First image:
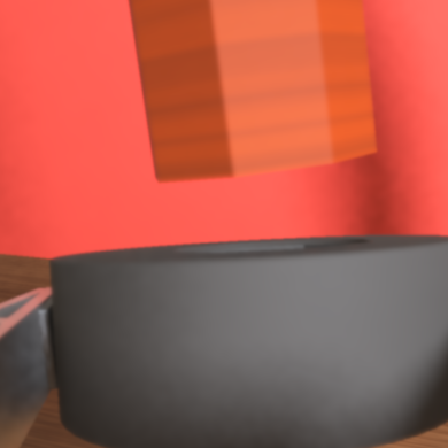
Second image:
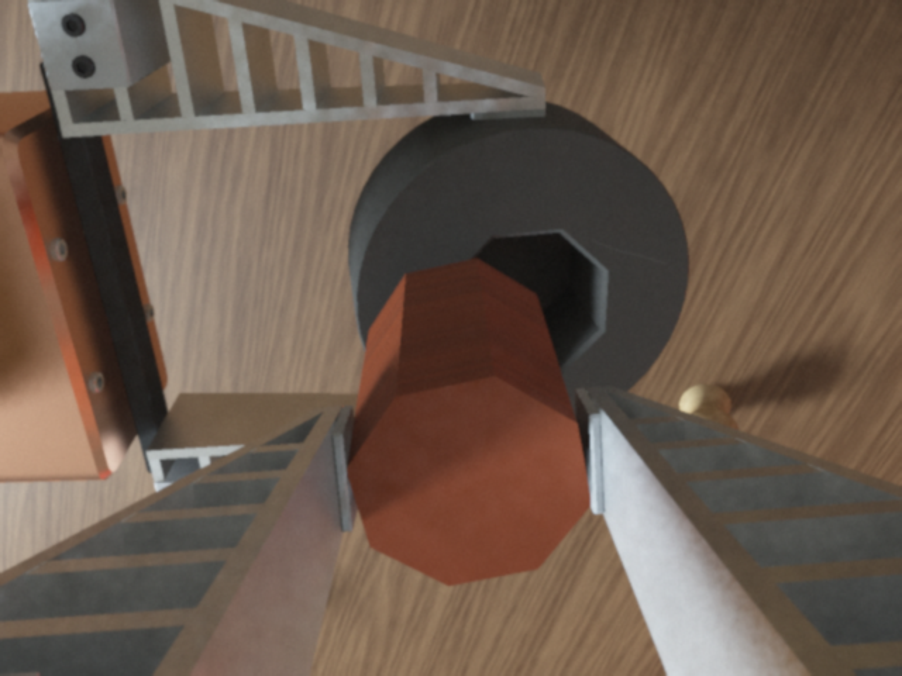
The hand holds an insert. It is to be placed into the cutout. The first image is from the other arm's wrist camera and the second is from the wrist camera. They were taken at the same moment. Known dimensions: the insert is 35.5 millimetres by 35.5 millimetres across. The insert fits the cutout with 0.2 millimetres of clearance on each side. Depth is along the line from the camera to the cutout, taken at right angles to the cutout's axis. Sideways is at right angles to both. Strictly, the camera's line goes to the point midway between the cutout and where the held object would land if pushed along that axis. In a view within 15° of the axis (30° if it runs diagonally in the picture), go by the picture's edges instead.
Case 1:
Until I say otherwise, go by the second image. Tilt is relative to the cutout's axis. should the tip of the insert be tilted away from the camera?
no
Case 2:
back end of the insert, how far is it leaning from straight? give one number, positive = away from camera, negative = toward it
-7°
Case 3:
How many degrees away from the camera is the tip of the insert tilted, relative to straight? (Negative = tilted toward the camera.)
7°
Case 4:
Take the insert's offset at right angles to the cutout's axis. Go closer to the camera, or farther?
Farther.
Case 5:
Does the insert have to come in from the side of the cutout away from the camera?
No
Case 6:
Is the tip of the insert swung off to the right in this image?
Yes.
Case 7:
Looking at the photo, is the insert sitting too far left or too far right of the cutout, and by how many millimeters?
Too far left, 16.4 mm
